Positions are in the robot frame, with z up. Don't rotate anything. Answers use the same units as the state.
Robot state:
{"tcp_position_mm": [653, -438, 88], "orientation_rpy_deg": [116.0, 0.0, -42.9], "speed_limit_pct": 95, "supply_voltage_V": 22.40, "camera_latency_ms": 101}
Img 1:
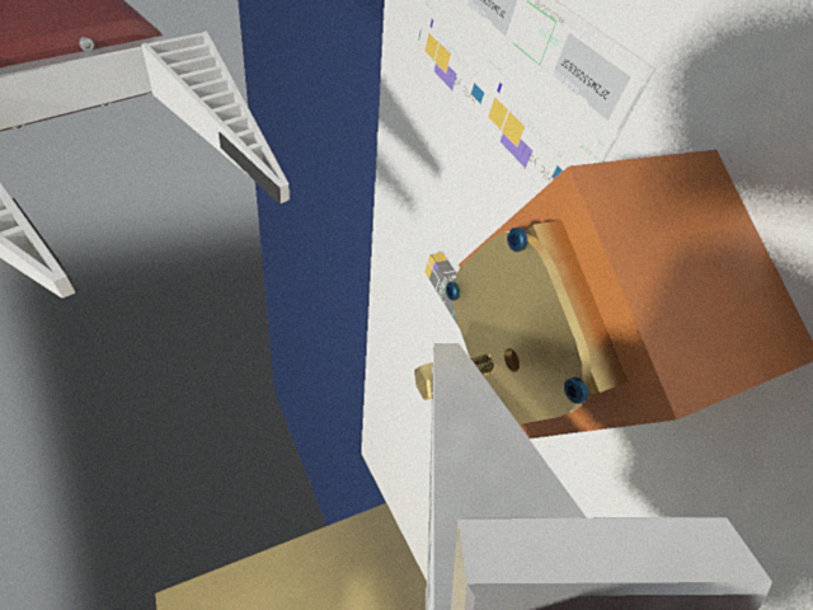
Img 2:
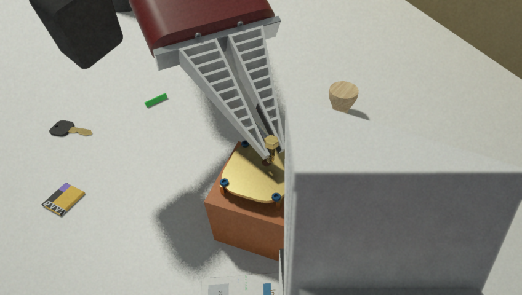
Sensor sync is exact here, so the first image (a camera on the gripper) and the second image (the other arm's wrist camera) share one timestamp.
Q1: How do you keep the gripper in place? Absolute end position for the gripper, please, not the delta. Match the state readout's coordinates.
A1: [653, -438, 88]
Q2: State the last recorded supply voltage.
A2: 22.40 V
